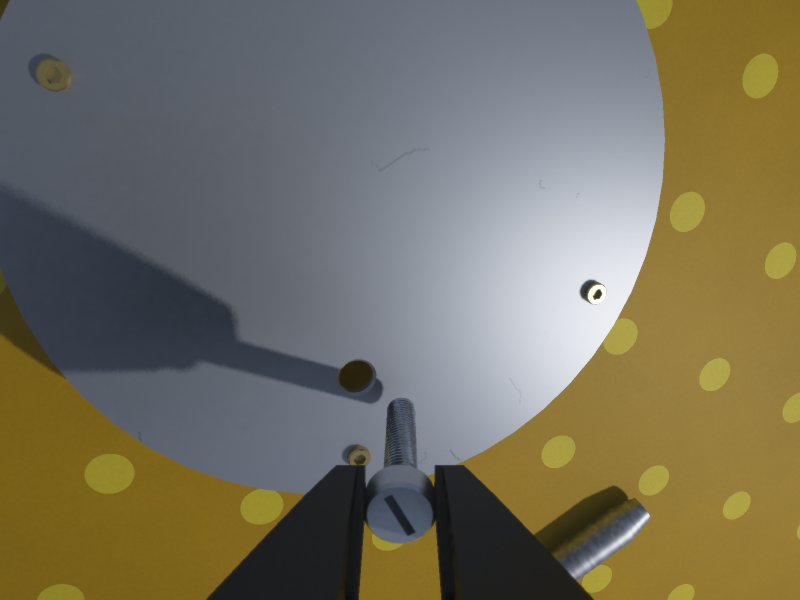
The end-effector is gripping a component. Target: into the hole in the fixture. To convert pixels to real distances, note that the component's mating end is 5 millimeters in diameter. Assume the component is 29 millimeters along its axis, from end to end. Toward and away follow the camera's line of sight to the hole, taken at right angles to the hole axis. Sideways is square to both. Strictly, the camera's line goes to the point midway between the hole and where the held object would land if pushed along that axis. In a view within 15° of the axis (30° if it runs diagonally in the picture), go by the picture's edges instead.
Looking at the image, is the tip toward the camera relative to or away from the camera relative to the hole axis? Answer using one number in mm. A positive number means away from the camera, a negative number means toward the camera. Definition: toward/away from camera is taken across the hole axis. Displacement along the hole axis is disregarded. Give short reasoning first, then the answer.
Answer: Tip at (401, 409), hole at (356, 377)
Gap along the axis ≈ 4.1 mm
Pushed straight in, it lands at (395, 399)
Its miss has a component of 36.8 px away from the camera
Scale that way ≈ 4.97 px/mm
Offset = 36.8 / 4.97 = 7.4 mm
=> 7.4
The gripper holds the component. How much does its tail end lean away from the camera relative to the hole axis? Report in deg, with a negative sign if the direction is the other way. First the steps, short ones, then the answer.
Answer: Tip at (401, 409)
20 mm back along its center line: (400, 474)
If it were straight, that would be at (437, 475)
The difference has a component of 15.1 px toward the camera
At about 5.67 px/mm, that's 15.1 / 5.67 = 2.7 mm
Its tail end leans asin(2.7 / 20) = 8° that way, so its tip points away from the camera
=> -8
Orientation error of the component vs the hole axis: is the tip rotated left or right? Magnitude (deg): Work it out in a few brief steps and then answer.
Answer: Tip at (401, 409)
20 mm back along its center line: (400, 474)
If it were straight, that would be at (437, 475)
The difference has a component of 33.2 px left
At about 7.0 px/mm, that's 33.2 / 7.0 = 4.7 mm
Its tail end leans asin(4.7 / 20) = 14° that way, so its tip points right
=> 14° right
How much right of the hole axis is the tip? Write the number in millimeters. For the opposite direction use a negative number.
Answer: 4.3
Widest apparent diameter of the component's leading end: 28 px
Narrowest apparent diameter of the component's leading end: 25 px
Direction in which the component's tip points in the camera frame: [0.01, -0.30, 0.95]
